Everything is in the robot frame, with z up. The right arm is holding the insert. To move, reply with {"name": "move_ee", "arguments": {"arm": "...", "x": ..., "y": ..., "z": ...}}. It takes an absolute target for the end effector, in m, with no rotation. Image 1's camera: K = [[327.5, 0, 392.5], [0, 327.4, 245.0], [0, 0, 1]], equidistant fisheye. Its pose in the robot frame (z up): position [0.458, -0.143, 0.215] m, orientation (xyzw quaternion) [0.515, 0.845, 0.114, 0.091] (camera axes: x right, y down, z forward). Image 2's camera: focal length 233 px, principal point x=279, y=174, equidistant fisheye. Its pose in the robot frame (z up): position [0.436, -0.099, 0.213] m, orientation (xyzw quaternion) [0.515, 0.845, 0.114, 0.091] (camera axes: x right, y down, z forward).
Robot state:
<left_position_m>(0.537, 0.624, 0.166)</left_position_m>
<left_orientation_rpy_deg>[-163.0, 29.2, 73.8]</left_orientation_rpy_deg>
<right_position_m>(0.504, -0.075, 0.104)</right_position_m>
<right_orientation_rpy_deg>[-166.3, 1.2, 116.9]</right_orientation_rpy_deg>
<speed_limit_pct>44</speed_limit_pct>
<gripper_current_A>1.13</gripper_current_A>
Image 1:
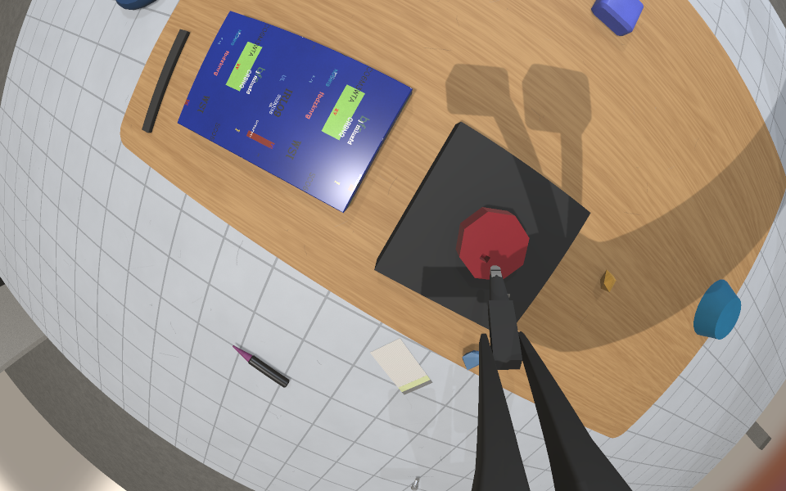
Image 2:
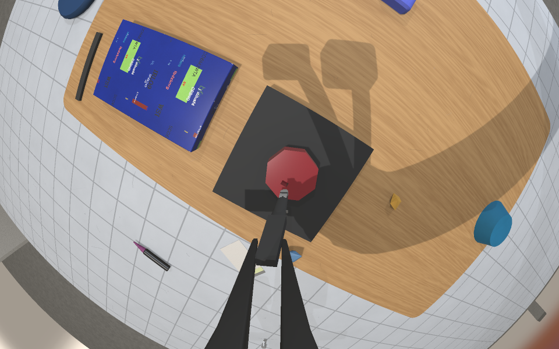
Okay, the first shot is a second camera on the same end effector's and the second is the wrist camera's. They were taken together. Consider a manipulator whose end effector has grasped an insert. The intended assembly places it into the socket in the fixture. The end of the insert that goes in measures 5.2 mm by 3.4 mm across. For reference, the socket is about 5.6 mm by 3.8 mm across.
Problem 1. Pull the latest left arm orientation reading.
[-163.0, 29.2, 73.8]

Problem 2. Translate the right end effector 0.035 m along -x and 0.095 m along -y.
{"name": "move_ee", "arguments": {"arm": "right", "x": 0.469, "y": -0.170, "z": 0.104}}
